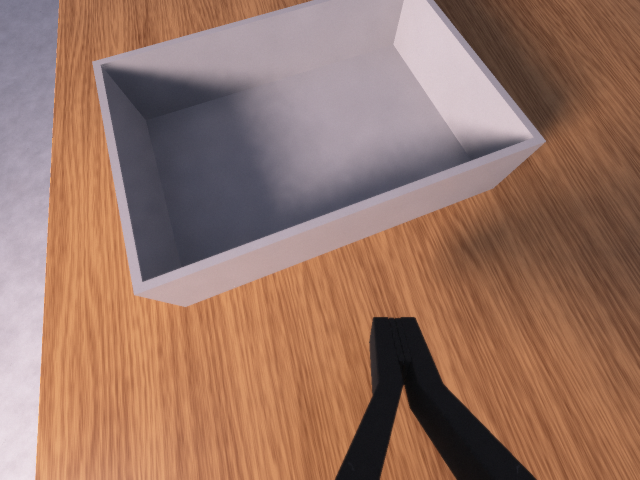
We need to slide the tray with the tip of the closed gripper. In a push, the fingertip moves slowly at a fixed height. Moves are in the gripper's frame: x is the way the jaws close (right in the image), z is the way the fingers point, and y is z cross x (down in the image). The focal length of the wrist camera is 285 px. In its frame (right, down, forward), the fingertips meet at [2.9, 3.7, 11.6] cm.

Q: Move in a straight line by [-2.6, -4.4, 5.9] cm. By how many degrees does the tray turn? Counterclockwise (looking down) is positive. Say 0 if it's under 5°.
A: 0

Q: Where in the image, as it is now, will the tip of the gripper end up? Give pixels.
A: [328, 172]

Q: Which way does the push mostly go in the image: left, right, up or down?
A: up

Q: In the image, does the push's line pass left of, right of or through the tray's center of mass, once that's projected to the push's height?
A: Through it
